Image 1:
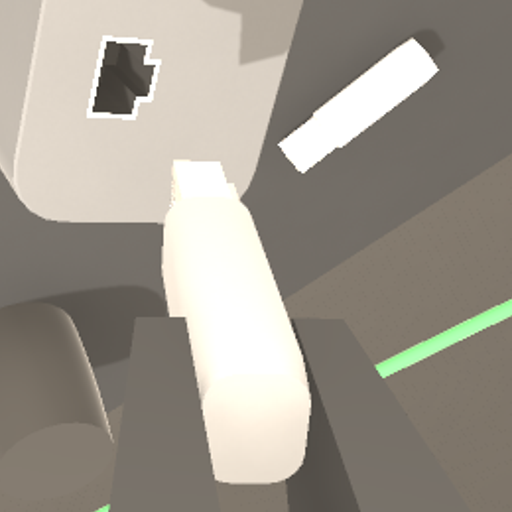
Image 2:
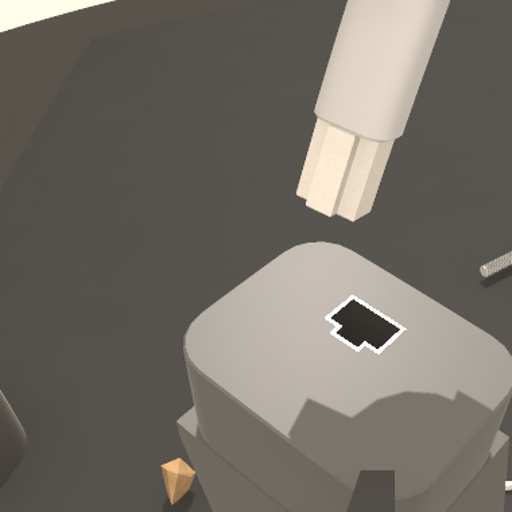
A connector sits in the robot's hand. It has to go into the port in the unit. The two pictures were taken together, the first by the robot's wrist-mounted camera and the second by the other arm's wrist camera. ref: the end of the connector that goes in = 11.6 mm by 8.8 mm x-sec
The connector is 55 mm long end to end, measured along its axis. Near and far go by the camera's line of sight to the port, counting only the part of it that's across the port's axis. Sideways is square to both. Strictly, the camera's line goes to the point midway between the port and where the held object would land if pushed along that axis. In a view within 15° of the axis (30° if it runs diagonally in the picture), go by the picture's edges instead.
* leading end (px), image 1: (193, 197)
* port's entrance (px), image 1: (119, 78)
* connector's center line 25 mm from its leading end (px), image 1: (215, 280)
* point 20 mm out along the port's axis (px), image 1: (168, 127)
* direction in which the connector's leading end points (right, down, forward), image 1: [0.00, -0.41, 0.91]
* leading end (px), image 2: (333, 204)
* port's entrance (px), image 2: (365, 323)
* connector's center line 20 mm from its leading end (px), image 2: (366, 97)
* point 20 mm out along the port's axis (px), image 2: (373, 248)
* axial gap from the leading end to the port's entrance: 27.5 mm
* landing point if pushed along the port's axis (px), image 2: (327, 311)
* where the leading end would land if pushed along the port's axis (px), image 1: (124, 122)
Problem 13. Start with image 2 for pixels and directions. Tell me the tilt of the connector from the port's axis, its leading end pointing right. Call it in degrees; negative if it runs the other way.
-12
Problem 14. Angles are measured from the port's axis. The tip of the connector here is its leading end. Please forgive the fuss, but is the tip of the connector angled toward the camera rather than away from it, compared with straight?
Yes
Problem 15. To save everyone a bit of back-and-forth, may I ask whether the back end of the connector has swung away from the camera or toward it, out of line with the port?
Away
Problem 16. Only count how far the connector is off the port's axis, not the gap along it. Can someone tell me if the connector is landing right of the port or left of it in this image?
It's landing left of it.
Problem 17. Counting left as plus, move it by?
-7.7 mm
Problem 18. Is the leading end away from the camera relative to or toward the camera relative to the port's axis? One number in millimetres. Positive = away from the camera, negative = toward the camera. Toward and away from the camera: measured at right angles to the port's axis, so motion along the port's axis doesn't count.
2.5
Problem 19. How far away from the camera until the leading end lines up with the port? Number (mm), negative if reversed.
-2.5
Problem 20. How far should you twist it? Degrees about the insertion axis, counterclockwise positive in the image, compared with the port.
-10
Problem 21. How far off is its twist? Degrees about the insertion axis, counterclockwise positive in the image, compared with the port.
+10
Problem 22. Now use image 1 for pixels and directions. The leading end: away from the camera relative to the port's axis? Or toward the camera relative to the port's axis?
away
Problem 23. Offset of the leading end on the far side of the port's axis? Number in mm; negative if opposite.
6.8
